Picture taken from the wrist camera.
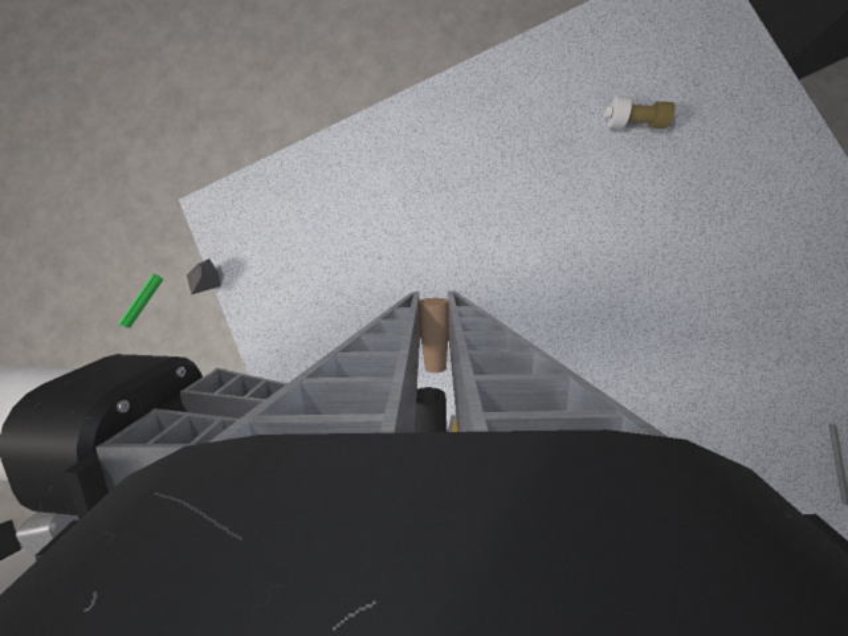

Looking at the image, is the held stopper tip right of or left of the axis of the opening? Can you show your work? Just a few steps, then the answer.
Tip at (435, 368), opening at (426, 395)
Gap along the axis ≈ 10.3 mm
Pushed straight in, it lands at (436, 391)
Its miss has a component of 9.7 px right
Scale that way ≈ 2.39 px/mm
Offset = 9.7 / 2.39 = 4.1 mm
Answer: Right
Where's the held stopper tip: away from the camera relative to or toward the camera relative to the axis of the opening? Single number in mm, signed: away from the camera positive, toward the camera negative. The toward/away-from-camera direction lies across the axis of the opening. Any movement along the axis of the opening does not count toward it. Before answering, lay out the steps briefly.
Tip at (435, 368), opening at (426, 395)
Gap along the axis ≈ 10.3 mm
Pushed straight in, it lands at (436, 391)
Its miss has a component of 4.1 px away from the camera
Scale that way ≈ 1.12 px/mm
Offset = 4.1 / 1.12 = 3.7 mm
Answer: +3.7
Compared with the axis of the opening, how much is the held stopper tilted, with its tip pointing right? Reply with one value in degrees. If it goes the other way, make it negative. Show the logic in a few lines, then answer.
Tip at (435, 368)
20 mm back along its center line: (434, 322)
If it were straight, that would be at (434, 322)
The difference has a component of 0.1 px right
At about 2.5 px/mm, that's 0.1 / 2.5 = 0.0 mm
Its rear end leans asin(0.0 / 20) = 0° that way
Answer: 0
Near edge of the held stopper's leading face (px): (436, 373)
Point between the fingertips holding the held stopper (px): (433, 312)
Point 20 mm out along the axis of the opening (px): (424, 350)
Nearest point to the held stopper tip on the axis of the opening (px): (425, 372)
